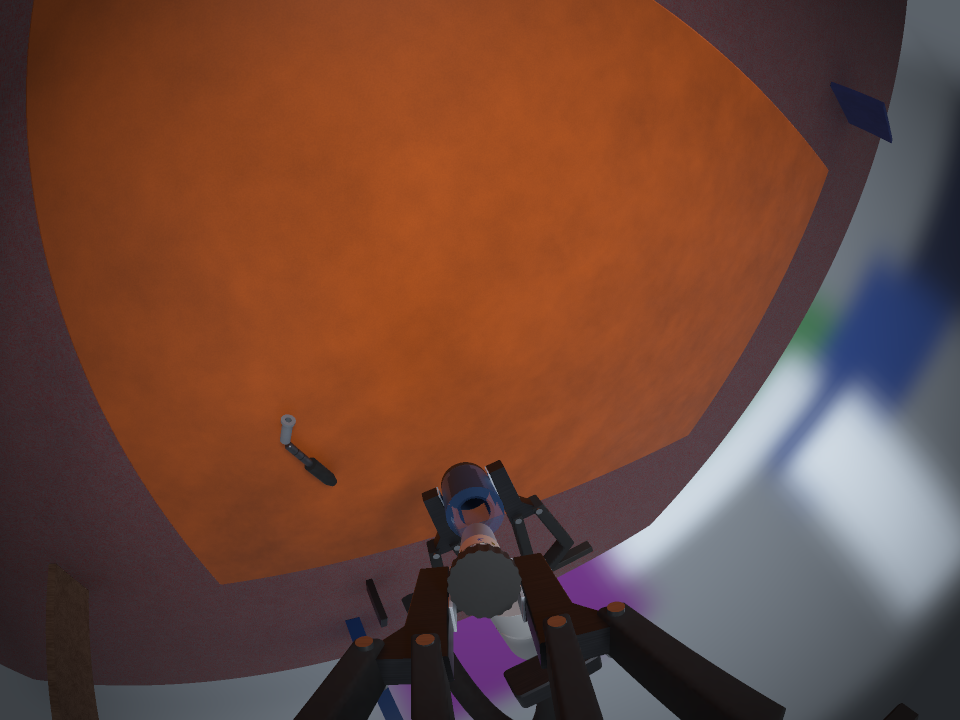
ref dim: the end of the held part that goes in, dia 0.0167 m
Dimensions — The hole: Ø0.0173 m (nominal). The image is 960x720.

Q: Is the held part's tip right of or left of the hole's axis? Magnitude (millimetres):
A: Left, 3.0 mm

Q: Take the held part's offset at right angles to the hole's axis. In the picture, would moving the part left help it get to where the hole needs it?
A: No

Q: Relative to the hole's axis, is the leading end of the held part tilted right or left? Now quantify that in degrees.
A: Right, 1°

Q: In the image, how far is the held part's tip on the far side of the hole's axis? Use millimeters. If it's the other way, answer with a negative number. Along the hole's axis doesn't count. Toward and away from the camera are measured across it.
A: 8.1

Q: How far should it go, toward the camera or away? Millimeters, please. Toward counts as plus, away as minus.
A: +8.1 mm

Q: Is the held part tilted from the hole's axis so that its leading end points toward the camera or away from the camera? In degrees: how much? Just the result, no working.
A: Away, 19°

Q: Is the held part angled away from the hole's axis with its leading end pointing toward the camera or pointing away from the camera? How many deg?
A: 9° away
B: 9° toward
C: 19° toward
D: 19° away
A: D

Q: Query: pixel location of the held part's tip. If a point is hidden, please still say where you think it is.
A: (477, 538)

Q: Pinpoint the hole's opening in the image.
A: (475, 514)

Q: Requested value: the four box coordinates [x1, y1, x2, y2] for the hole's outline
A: [459, 499, 491, 528]

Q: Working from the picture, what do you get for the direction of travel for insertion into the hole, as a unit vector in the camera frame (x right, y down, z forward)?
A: [-0.15, -0.01, 0.99]

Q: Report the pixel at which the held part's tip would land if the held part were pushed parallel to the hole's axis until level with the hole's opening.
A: (474, 528)

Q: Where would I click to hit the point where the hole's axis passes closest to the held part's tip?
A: (478, 523)

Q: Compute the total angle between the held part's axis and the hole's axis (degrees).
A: 20°
